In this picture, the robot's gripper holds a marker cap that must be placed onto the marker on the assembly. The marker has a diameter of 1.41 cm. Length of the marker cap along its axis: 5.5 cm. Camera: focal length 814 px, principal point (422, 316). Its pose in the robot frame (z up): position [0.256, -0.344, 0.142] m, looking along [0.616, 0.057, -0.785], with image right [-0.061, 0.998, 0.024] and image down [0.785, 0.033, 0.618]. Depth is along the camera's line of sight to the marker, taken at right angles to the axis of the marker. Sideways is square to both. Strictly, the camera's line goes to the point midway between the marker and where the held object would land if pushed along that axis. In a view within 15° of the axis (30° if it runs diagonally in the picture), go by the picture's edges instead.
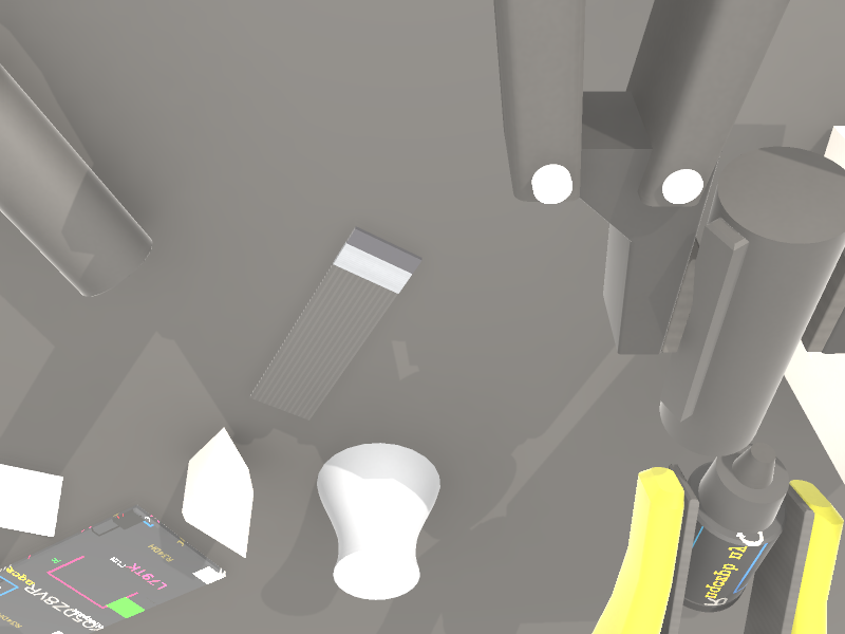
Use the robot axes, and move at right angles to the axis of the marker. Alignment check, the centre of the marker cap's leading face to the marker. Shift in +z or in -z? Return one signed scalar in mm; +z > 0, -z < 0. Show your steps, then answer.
Move right ≈ 10.8 mm, along [0.04, 0.82, 0.57]
Move away from the camera ≈ -0.9 mm, along [-0.13, 0.57, -0.81]
z: 10.8 × 0.57 + -0.9 × -0.81 = 6.9 mm
=> 6.9
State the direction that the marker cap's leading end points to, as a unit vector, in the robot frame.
[0.95, 0.17, -0.26]
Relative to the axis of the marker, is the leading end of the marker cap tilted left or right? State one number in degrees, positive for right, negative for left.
2
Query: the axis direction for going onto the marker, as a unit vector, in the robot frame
[0.99, 0.04, -0.13]
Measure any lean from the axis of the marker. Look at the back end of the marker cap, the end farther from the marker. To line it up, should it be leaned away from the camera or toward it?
Away
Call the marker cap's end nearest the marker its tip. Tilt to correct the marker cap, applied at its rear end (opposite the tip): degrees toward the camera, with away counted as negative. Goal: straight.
-10°
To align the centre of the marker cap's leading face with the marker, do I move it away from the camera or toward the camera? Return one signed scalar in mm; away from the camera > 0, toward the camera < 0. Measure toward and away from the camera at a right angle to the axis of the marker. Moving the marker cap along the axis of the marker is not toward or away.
-0.9
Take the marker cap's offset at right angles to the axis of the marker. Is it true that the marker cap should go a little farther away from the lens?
No
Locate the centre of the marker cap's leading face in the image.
(708, 414)
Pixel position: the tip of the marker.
(763, 452)
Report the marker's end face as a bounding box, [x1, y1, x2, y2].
[750, 442, 776, 462]
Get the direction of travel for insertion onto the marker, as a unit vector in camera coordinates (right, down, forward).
[-0.02, 0.70, 0.72]
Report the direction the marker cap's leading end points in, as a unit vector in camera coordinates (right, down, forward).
[0.10, 0.59, 0.80]
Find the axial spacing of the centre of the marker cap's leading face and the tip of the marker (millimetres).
1.6
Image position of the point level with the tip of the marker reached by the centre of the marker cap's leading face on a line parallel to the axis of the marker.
(705, 420)
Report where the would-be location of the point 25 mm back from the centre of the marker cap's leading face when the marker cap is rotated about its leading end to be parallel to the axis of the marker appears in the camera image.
(752, 316)
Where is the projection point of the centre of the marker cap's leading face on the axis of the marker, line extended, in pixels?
(766, 447)
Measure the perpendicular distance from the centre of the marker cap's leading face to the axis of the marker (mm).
10.8
